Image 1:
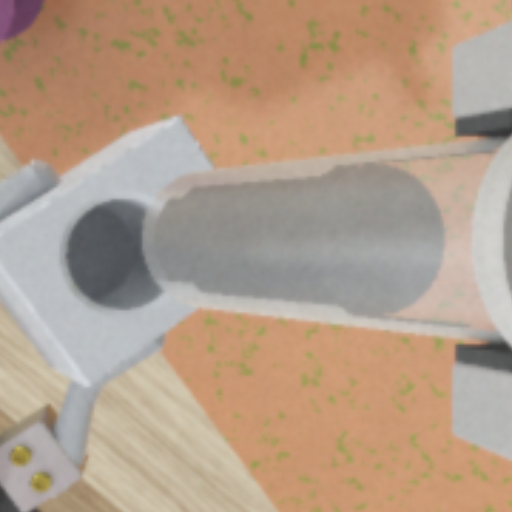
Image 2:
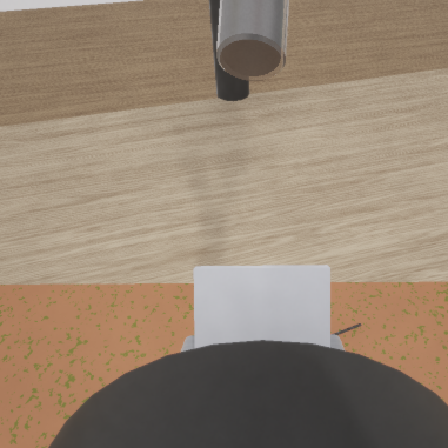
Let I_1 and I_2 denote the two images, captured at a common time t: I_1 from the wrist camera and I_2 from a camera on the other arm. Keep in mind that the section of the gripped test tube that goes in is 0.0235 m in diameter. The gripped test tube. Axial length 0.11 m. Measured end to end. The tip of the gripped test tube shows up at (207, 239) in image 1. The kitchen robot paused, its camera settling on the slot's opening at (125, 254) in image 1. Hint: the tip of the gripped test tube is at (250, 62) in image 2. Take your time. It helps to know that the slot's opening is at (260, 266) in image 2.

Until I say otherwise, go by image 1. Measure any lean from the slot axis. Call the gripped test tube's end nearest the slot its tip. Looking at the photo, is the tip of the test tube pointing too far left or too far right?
It's pointing too far left.
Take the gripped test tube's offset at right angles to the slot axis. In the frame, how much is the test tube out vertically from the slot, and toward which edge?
3.2 mm, toward the top edge
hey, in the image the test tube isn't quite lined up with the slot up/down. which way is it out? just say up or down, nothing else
up
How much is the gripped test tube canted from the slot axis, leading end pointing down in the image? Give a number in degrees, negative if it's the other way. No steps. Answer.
0
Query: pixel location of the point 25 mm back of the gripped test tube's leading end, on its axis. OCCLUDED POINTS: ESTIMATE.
(268, 239)
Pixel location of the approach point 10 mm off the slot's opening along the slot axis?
(135, 254)
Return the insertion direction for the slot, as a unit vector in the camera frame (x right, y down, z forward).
[-0.47, 0.00, 0.88]
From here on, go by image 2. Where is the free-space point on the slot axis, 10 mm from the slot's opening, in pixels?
(260, 236)
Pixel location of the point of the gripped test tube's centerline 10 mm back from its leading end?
(252, 34)
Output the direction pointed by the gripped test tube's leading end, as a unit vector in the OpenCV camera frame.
[-0.06, 1.00, -0.07]
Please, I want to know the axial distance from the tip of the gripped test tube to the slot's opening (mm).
69.0
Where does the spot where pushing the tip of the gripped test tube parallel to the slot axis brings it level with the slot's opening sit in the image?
(252, 266)
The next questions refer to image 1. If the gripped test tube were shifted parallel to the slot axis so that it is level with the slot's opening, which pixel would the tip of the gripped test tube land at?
(124, 239)
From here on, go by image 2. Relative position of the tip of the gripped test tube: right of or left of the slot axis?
Left
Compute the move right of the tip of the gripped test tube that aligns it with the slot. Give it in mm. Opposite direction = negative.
2.7
